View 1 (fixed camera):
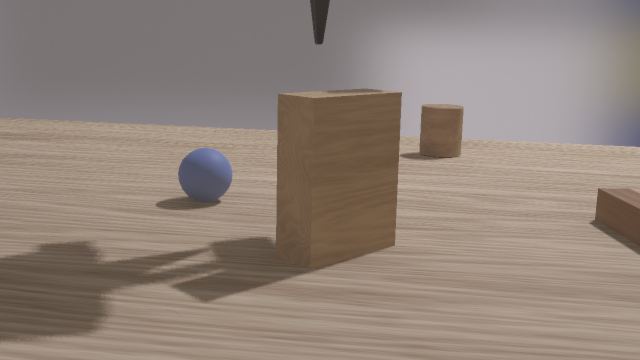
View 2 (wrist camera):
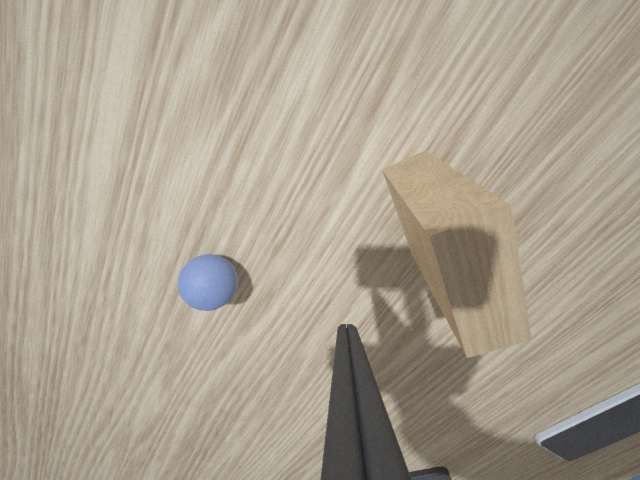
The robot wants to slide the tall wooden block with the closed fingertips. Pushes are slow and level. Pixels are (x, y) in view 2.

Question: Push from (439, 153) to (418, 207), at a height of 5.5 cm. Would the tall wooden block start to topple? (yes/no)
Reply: no
